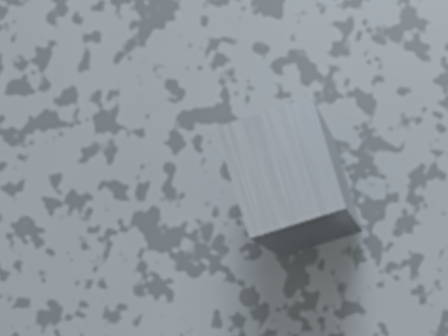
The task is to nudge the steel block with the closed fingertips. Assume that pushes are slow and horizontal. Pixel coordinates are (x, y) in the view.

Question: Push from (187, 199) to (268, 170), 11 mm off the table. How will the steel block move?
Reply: It slides, and turns clockwise by about 20° (seen from above).
